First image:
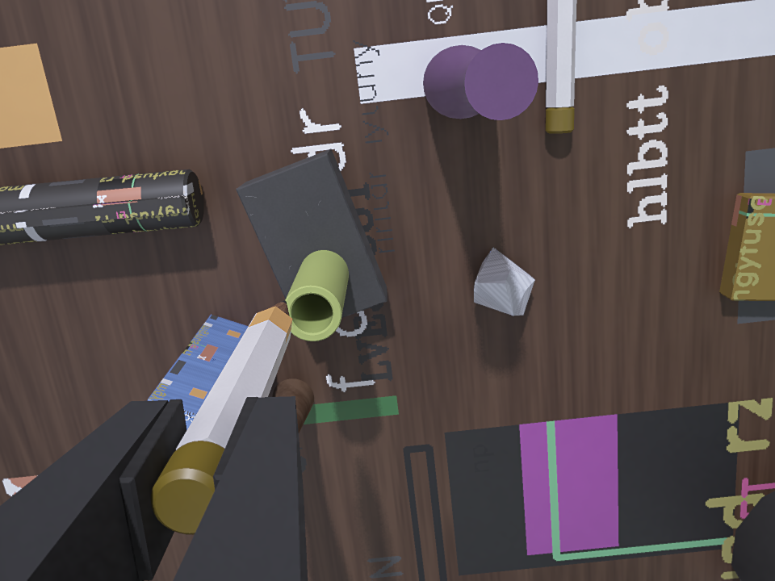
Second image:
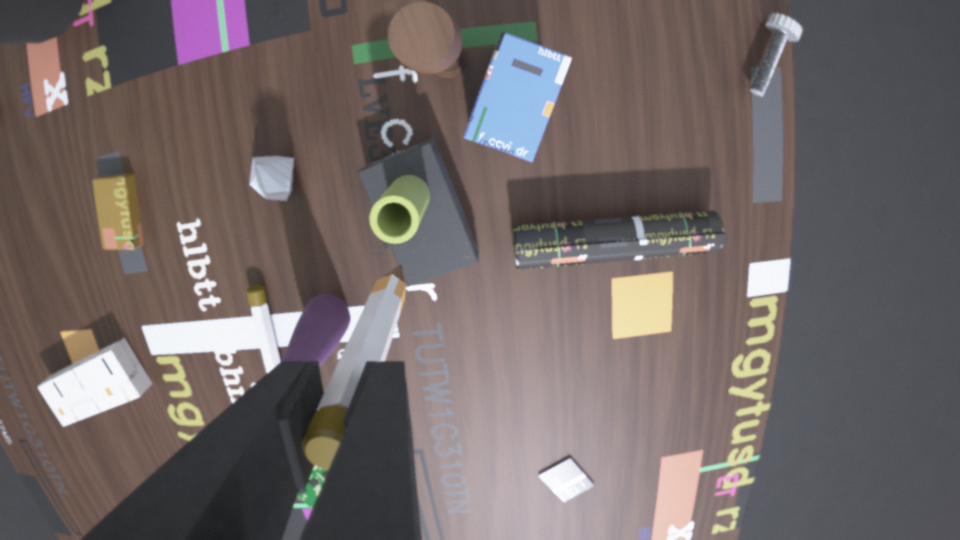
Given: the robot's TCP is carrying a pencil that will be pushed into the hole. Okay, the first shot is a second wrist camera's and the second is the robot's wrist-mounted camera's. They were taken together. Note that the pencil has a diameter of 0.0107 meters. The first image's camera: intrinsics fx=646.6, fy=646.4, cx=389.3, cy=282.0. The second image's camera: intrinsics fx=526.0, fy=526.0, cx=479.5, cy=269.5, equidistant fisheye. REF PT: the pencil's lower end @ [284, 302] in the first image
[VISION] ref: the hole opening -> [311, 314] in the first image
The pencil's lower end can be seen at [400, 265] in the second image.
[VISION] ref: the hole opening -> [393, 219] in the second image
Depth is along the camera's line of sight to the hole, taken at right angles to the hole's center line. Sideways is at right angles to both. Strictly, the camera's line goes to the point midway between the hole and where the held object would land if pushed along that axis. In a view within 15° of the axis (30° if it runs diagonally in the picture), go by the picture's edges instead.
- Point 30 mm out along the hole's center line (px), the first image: [300, 351]
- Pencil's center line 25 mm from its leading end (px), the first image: [270, 331]
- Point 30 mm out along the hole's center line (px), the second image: [379, 242]
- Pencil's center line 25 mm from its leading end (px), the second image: [388, 295]
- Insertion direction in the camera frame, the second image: [0.00, -0.34, 0.94]
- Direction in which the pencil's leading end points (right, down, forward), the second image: [0.01, -0.37, 0.93]
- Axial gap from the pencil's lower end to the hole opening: 21.2 mm
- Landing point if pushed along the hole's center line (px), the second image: [408, 247]
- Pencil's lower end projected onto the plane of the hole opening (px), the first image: [294, 280]
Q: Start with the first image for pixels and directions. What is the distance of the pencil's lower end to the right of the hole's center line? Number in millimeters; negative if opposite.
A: -8.9
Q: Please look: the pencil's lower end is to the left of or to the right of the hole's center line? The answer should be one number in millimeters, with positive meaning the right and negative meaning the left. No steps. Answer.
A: -8.9
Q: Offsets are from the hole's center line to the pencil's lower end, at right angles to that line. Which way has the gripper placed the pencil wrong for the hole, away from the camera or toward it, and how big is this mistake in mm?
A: Toward the camera, 8.7 mm.
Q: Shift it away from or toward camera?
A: Away
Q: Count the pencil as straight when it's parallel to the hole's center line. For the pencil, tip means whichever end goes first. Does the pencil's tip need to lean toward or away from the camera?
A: It needs to lean toward the camera.
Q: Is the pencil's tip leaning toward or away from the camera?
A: It's leaning away from the camera.
